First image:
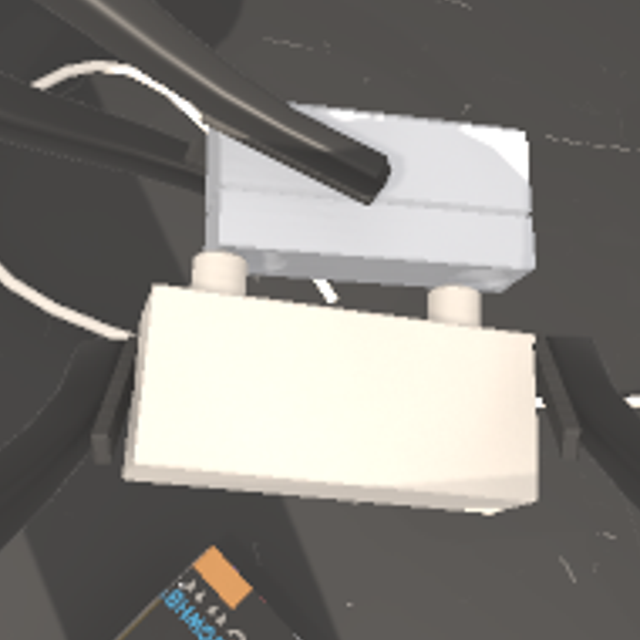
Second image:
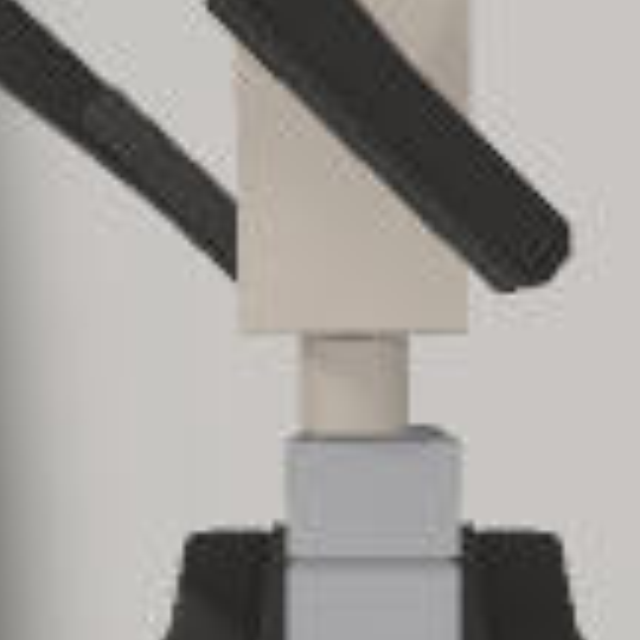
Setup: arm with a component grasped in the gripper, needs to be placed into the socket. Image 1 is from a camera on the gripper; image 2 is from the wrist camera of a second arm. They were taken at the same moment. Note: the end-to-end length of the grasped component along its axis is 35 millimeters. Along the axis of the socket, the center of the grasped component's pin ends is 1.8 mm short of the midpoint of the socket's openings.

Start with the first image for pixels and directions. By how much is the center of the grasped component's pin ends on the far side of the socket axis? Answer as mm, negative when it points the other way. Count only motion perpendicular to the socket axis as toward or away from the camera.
-3.4
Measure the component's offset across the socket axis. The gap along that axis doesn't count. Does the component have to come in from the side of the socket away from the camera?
No
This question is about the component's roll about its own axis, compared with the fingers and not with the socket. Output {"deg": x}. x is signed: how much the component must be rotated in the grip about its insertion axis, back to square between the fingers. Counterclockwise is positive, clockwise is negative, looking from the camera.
{"deg": 16}
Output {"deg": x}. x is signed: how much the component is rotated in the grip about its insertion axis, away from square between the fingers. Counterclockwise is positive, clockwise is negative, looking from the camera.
{"deg": -16}
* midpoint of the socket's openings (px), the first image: (370, 270)
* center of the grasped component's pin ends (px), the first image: (340, 275)
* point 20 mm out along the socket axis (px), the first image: (373, 388)
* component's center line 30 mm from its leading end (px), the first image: (330, 458)
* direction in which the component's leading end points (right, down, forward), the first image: [0.05, -0.94, 0.33]
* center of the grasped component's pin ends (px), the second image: (354, 412)
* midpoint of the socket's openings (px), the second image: (373, 431)
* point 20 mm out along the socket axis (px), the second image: (373, 216)
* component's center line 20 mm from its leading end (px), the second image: (353, 188)
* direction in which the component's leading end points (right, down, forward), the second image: [0.00, 0.99, 0.11]
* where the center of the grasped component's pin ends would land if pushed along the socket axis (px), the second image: (354, 432)
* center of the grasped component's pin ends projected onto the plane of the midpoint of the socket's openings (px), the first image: (340, 265)
